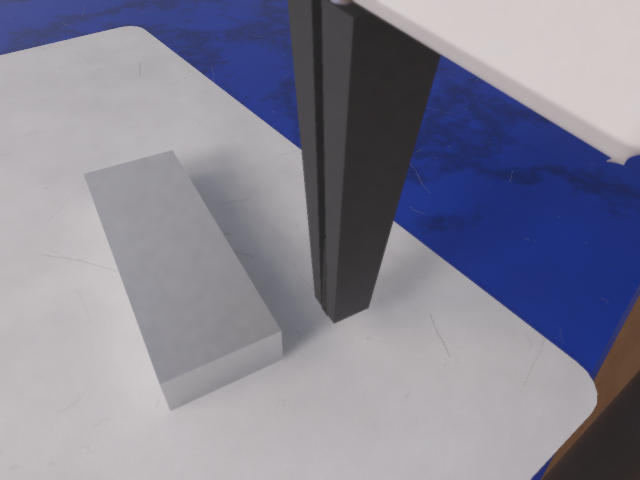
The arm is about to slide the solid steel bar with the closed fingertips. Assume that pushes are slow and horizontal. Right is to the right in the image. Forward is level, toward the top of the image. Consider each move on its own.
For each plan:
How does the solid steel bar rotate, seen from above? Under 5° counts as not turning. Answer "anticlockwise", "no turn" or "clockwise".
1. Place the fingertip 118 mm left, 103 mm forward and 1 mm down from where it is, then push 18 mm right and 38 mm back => no turn
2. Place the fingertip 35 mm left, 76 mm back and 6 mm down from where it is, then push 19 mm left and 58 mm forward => no turn
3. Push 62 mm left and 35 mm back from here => clockwise
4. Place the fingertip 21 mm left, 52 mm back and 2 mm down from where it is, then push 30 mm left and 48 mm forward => no turn
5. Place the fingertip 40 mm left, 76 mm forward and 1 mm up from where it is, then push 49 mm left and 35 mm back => anticlockwise
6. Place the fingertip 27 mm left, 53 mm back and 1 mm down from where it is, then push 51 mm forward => anticlockwise
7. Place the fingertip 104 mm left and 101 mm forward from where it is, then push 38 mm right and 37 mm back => clockwise
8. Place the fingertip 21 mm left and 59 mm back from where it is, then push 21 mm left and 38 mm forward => no turn
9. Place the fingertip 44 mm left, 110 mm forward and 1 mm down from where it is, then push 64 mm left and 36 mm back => anticlockwise
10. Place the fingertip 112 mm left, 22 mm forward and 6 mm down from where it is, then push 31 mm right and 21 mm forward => clockwise
